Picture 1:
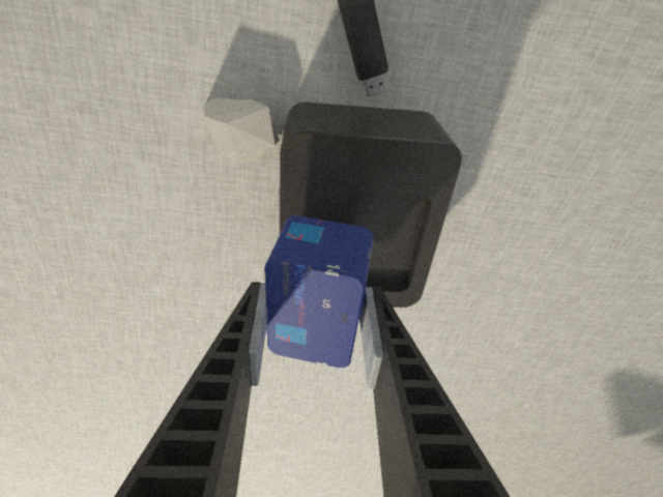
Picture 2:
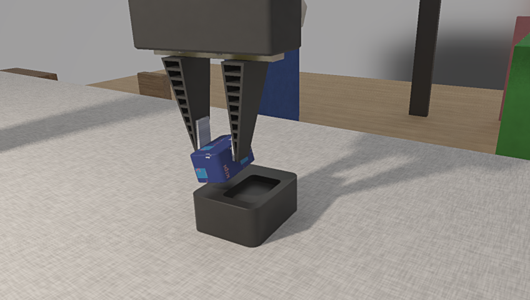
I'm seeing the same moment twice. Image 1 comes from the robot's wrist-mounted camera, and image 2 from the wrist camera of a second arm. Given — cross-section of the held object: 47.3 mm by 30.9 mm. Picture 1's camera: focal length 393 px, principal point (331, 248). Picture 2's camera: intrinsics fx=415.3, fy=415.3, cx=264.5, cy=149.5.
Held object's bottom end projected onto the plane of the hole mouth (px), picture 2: (228, 184)
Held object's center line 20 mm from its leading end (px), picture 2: (220, 149)
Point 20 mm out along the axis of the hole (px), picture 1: (388, 278)
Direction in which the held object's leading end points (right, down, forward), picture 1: [0.18, -0.62, 0.76]
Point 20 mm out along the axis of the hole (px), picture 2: (251, 165)
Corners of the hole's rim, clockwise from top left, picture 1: (348, 189), (434, 195), (408, 292), (336, 289)

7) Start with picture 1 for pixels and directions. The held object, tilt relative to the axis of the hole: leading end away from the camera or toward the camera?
Toward

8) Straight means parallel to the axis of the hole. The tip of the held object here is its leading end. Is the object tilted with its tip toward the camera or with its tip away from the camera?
It's tilted 2° with its tip toward the camera.
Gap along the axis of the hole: 12.5 mm

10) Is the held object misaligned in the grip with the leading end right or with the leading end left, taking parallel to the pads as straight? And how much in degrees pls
Right, 12°

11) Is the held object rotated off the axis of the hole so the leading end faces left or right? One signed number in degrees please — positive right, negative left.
13

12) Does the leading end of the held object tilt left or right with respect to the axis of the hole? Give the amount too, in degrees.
Right, 13°
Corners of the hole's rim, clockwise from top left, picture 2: (220, 195), (252, 173), (283, 180), (253, 203)
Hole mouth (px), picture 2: (252, 187)
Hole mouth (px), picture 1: (381, 246)

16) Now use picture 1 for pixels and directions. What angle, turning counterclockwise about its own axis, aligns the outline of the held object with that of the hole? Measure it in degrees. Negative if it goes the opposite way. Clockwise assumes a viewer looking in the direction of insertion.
0
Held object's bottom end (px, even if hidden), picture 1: (325, 271)
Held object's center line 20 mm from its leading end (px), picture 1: (313, 310)

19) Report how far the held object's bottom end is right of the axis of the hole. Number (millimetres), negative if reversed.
-22.7

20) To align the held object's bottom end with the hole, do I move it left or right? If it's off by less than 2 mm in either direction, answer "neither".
Right
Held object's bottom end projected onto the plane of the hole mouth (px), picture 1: (325, 251)
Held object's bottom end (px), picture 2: (227, 170)

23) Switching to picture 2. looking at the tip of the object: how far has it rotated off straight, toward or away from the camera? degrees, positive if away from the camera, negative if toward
-3°
